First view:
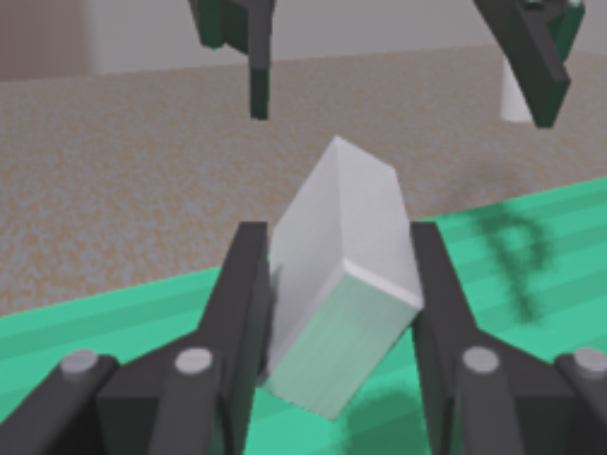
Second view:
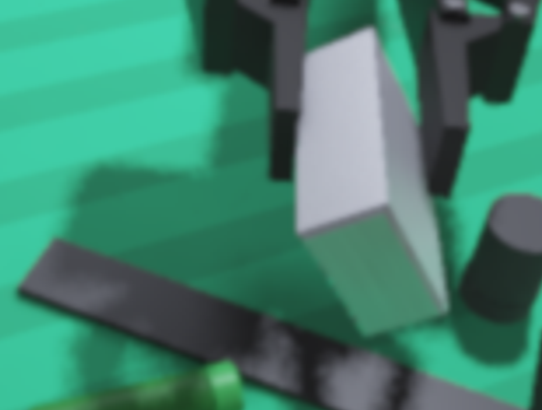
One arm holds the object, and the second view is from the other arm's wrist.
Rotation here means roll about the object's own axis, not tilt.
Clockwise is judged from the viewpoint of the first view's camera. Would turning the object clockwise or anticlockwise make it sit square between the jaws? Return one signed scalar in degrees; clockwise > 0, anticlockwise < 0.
-32
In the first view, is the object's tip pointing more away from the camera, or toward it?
Away
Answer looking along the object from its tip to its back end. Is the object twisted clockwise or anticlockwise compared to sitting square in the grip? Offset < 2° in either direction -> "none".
Anticlockwise
